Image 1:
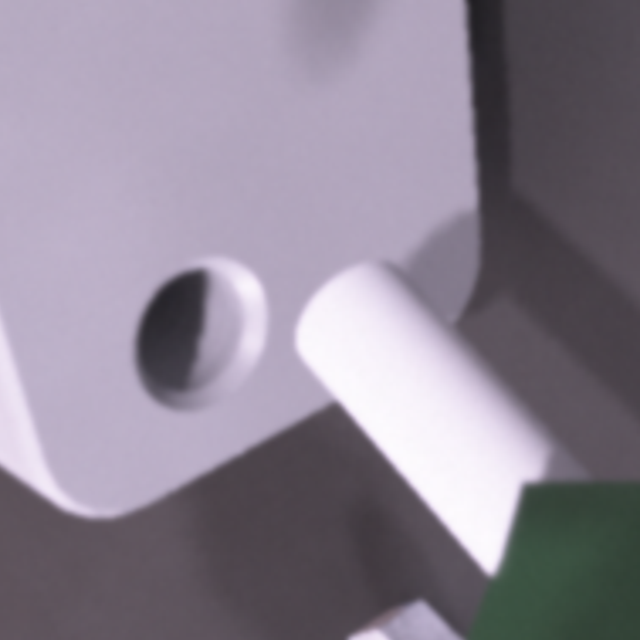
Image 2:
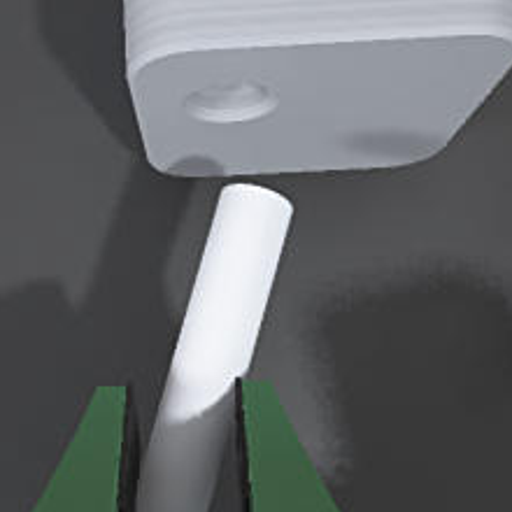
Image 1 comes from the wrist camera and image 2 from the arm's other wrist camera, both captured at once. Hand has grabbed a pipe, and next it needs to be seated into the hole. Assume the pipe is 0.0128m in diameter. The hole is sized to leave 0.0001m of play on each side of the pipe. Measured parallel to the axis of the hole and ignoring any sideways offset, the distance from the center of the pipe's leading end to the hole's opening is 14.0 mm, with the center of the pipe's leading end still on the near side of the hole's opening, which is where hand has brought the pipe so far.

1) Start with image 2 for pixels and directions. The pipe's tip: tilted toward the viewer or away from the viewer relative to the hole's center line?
away
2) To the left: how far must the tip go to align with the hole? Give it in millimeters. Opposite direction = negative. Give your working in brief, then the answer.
Tip at [256, 202], hole at [230, 103]
Gap along the axis ≈ 14.0 mm
Pushed straight in, it lands at [253, 121]
Its miss has a component of 22.8 px to the right
Scale that way ≈ 5.93 px/mm
Offset = 22.8 / 5.93 = 3.8 mm
Answer: 3.8
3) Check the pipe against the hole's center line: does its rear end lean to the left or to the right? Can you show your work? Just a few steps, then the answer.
Tip at [256, 202]
50 mm back along its center line: [178, 476]
If it were straight, that would be at [267, 487]
The difference has a component of 86.9 px to the left
At about 5.78 px/mm, that's 86.9 / 5.78 = 15.0 mm
Its rear end leans asin(15.0 / 50) = 17° that way, so its tip points to the right
Answer: left
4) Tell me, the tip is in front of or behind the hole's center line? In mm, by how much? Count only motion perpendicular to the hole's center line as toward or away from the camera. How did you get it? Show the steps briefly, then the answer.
Image 2: tip at [256, 202], hole at [230, 103]
Image 1: tip at [353, 314], hole at [202, 336]
Let g be the gap along the axis, d the offset away from image 2's camera, and s the offset to the right in image 2
s ≈ 3.8 mm
In image 2 it looks 16.1 mm out along the axis: 0.93 g + 0.36 d - 0.01 s = 16.1
In image 1 it looks -9.1 mm across the axis (down is positive): -0.77 d - 0.63 s = -9.1
Solving: g = 14.0 mm, d = 8.7 mm
Answer: 8.7 mm behind
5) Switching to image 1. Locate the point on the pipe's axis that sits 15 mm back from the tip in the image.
[444, 417]
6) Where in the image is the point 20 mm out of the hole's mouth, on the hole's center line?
[334, 410]
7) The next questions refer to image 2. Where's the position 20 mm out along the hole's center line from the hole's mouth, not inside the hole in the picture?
[234, 226]
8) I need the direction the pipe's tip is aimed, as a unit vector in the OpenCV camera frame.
[0.27, -0.96, 0.09]
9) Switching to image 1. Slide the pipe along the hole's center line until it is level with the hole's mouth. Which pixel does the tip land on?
[261, 267]
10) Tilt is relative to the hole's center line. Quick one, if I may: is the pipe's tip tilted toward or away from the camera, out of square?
Toward
